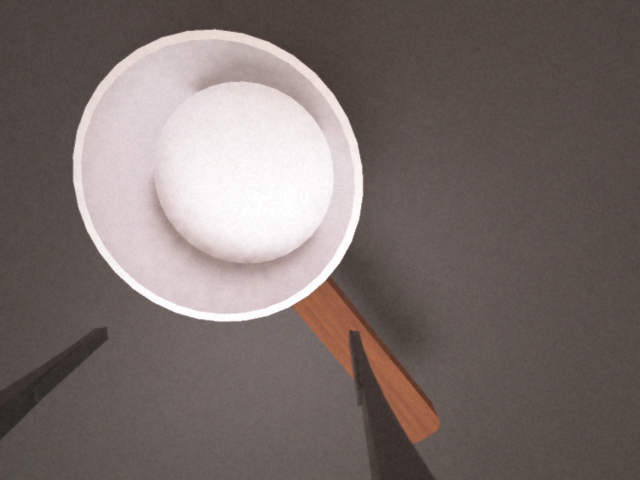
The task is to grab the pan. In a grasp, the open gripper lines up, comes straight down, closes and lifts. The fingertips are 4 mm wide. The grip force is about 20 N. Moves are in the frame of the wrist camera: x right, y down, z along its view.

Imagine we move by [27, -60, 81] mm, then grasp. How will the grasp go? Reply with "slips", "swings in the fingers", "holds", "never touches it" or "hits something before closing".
holds

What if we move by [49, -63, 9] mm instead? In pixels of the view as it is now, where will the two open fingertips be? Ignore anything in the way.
[267, 140] and [491, 143]

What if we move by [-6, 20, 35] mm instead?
[139, 362] and [327, 364]

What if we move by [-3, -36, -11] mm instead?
[78, 215] and [342, 218]

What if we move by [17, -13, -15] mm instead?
[140, 299] and [413, 302]

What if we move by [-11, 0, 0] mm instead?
[73, 332] and [313, 335]

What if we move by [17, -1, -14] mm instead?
[141, 342] and [413, 345]
